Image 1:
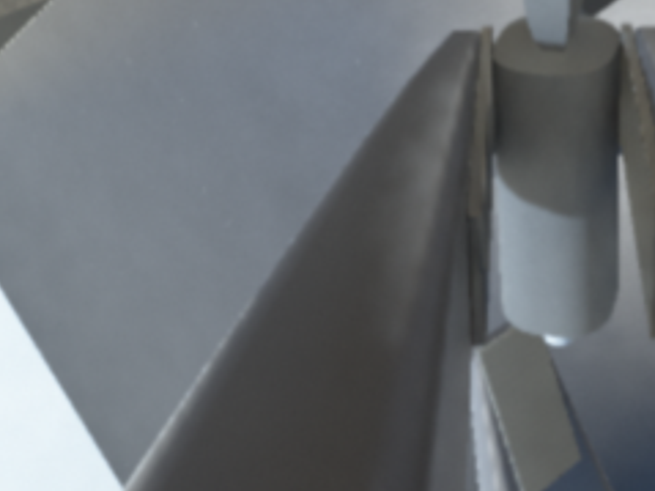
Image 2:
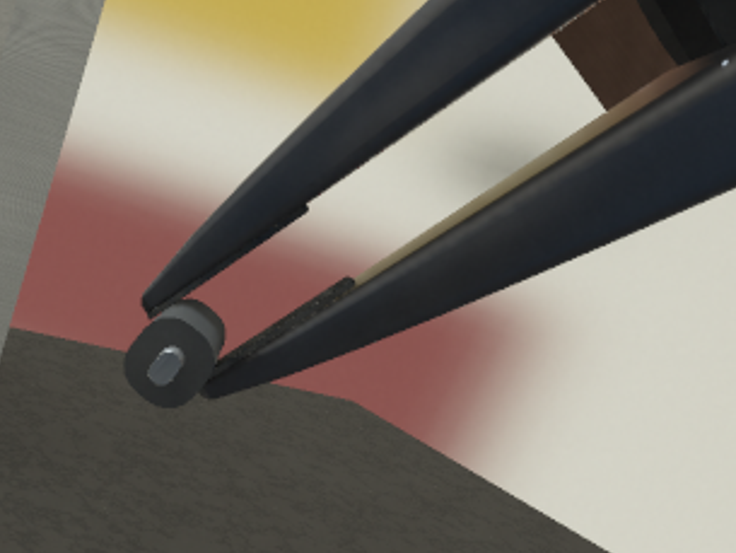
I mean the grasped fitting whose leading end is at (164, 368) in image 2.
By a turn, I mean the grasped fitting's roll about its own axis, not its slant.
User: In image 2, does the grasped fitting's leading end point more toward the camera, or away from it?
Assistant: Toward
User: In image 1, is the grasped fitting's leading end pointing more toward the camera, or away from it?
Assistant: Away
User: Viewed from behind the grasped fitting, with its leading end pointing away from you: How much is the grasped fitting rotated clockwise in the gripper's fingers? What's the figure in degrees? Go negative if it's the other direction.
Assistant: 16.8
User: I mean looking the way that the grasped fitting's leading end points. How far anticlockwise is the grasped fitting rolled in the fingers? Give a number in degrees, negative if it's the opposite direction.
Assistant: -16.8
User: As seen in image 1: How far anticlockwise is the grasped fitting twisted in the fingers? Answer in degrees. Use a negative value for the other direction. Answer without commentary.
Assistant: -16.8
